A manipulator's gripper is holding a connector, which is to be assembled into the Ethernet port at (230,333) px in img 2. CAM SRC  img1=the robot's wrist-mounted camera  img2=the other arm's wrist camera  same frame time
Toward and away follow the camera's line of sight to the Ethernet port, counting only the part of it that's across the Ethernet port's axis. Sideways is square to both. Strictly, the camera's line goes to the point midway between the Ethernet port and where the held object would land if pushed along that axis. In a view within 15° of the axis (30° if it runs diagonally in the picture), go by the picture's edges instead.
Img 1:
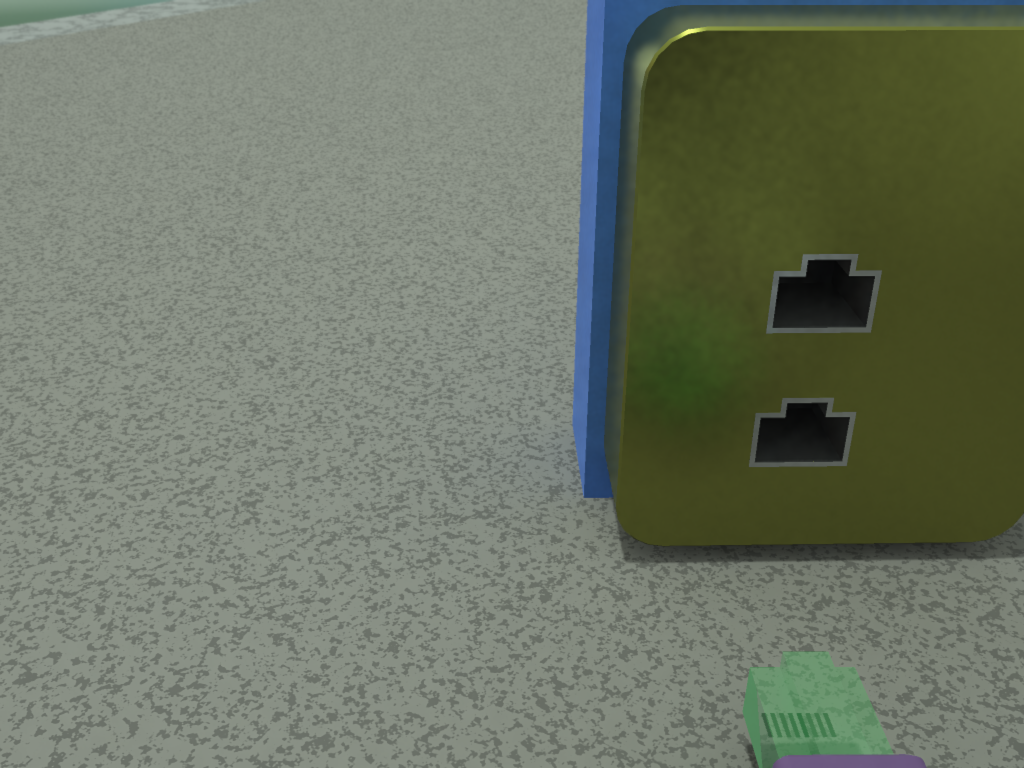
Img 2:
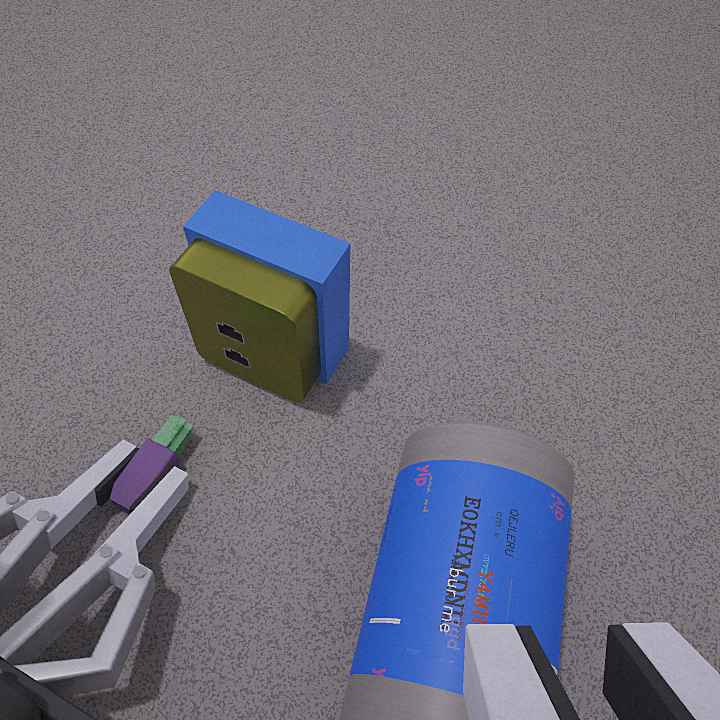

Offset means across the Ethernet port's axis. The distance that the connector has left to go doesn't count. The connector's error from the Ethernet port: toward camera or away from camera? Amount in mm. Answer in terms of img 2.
Away from camera, 32.2 mm.
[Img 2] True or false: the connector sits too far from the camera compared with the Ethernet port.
True
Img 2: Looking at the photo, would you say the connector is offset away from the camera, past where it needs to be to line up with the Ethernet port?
Yes
